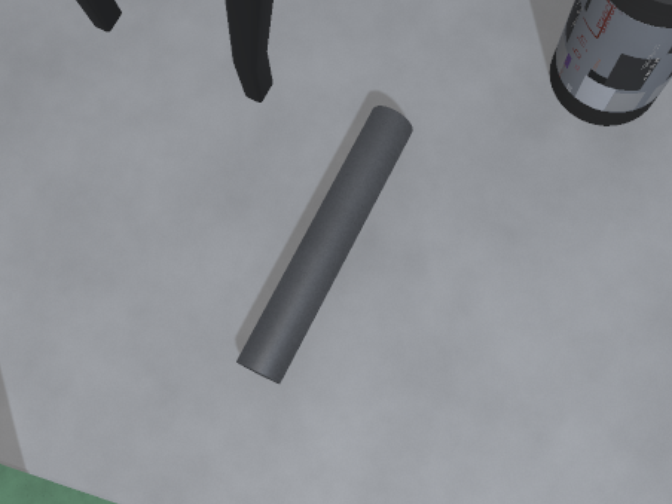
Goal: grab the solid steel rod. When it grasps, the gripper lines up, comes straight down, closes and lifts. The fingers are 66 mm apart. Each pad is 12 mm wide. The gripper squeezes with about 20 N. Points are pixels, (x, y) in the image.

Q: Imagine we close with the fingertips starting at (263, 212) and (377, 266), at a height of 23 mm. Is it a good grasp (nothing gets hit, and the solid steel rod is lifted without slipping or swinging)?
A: No.
